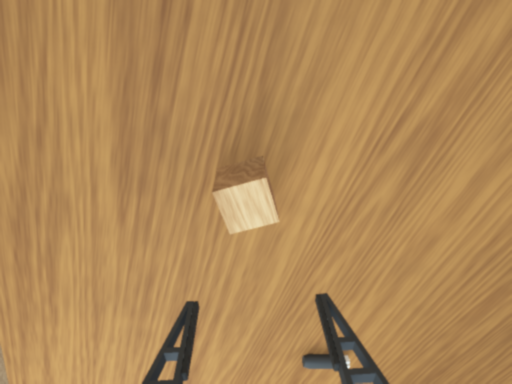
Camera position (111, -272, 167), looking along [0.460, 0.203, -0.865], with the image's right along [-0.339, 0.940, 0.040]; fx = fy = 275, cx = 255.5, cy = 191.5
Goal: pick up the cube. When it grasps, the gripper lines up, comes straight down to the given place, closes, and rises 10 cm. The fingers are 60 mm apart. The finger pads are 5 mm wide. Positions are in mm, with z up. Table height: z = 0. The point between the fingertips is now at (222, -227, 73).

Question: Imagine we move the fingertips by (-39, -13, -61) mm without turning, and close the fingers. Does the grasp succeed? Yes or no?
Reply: Yes
